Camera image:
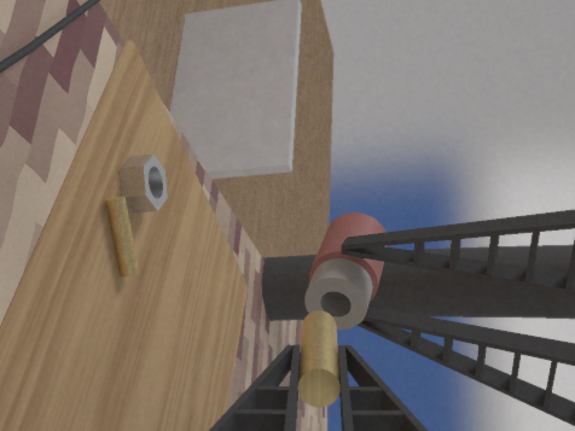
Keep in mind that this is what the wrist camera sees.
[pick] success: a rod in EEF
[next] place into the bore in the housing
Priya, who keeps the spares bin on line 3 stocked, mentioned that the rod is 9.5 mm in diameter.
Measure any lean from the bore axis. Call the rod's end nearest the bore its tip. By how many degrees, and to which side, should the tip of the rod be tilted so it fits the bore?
7° to the right

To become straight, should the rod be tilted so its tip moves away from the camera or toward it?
It should be tilted so its tip moves toward the camera.

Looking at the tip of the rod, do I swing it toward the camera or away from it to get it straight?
Toward

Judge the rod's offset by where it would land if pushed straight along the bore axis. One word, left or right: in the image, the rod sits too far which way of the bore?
left

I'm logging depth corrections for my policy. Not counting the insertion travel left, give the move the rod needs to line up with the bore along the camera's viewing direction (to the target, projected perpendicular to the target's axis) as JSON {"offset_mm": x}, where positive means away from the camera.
{"offset_mm": 6.6}
